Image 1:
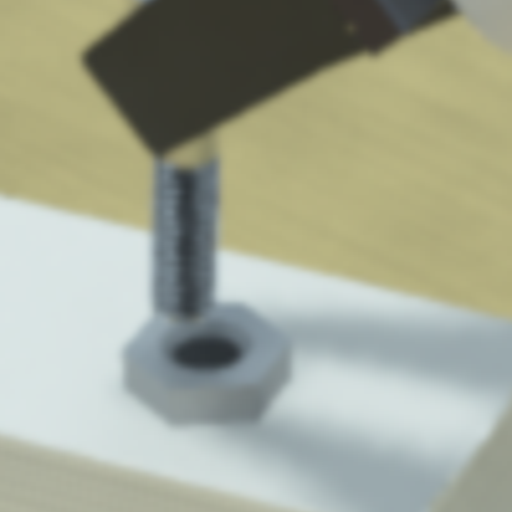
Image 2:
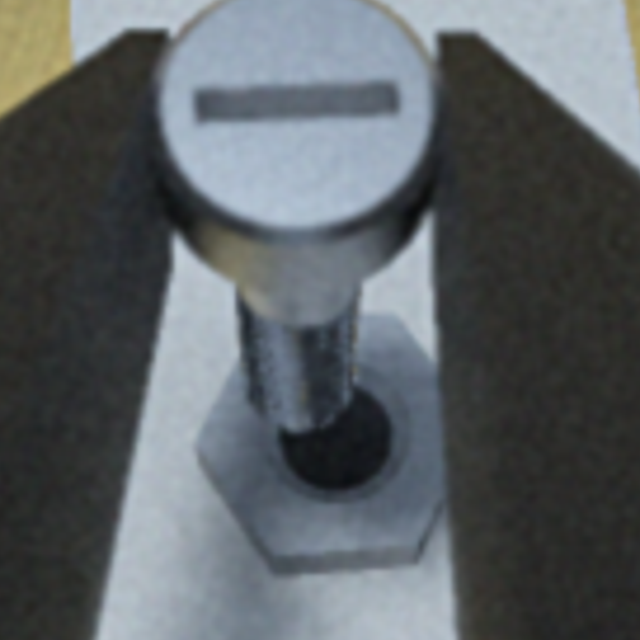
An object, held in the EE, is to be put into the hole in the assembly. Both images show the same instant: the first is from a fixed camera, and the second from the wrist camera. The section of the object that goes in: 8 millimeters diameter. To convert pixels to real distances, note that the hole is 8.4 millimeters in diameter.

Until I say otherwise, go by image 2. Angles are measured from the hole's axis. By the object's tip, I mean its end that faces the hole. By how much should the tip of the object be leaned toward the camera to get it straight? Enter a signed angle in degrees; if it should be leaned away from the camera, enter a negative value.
3°

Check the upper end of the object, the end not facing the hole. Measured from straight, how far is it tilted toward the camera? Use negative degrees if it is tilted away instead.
3°

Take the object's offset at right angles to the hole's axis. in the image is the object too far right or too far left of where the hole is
too far left

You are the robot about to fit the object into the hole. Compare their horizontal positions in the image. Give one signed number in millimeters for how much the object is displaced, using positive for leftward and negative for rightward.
+2.6 mm

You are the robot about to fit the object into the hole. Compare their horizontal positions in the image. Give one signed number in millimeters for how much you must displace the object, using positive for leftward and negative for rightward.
-2.6 mm

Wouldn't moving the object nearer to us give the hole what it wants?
Yes
